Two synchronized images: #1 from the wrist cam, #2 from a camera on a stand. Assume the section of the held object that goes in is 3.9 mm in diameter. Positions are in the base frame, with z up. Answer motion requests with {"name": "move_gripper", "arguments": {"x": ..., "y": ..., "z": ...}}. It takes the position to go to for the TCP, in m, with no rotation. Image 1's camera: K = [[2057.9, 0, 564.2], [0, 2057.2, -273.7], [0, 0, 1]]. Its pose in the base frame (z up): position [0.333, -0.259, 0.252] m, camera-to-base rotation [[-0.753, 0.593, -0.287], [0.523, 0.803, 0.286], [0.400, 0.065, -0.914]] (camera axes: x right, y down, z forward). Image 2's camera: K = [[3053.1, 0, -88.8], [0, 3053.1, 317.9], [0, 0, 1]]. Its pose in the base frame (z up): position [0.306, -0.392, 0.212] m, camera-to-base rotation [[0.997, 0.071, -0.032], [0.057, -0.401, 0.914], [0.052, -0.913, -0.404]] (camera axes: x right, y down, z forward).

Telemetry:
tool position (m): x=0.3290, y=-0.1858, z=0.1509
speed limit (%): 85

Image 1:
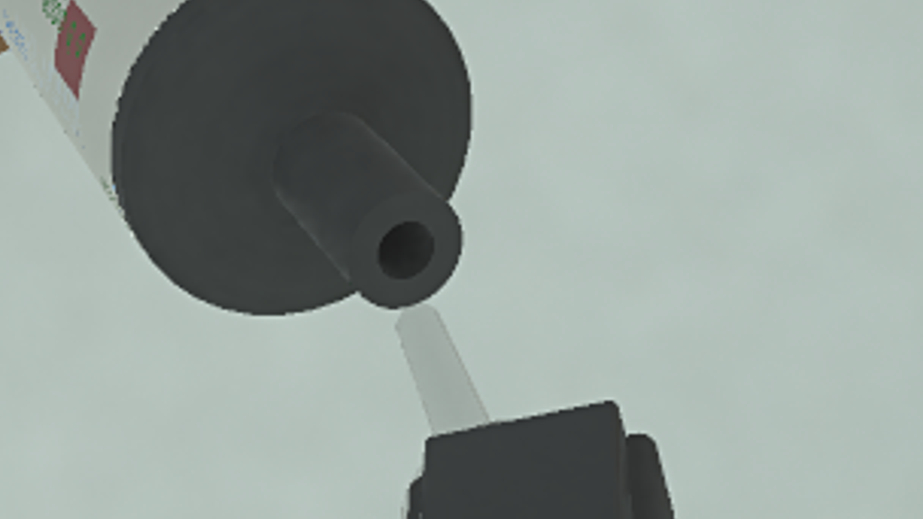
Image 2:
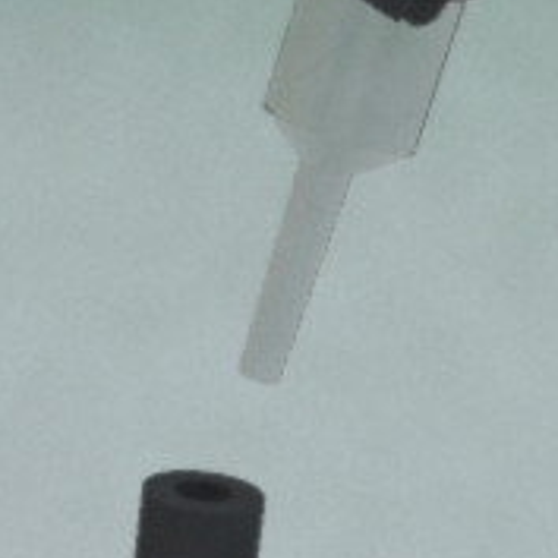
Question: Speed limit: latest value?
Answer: 85%
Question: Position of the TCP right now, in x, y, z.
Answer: x=0.3290, y=-0.1858, z=0.1509
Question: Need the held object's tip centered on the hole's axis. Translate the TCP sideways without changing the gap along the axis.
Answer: {"name": "move_gripper", "arguments": {"x": 0.3262, "y": -0.1848, "z": 0.1508}}
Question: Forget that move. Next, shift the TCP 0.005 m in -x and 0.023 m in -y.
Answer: {"name": "move_gripper", "arguments": {"x": 0.3240, "y": -0.2088, "z": 0.1509}}
